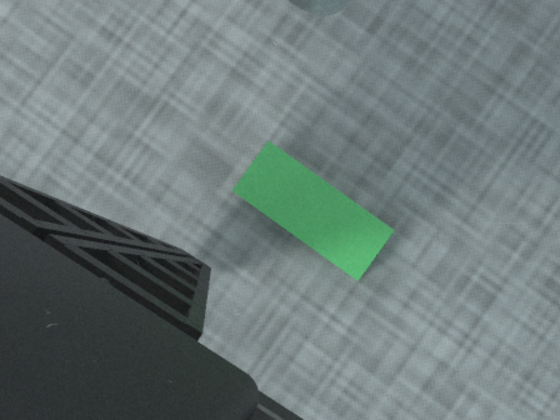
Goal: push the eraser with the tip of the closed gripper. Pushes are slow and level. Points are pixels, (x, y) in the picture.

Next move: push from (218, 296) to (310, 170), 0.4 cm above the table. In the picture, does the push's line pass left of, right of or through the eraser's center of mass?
Left of it

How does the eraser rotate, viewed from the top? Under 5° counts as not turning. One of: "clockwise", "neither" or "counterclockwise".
clockwise
